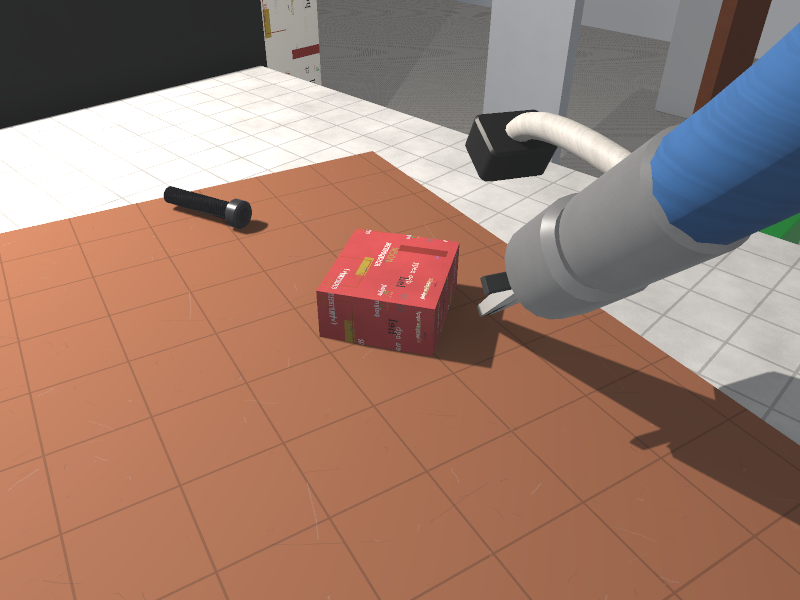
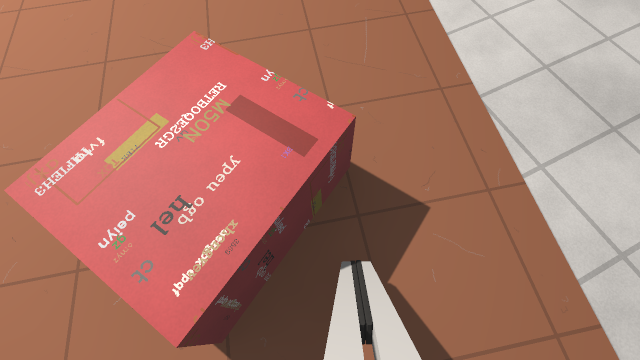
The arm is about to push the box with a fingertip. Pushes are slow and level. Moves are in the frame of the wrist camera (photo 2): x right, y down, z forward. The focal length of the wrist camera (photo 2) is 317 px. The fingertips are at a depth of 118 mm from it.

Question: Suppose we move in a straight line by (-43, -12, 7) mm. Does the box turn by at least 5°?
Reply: Yes.
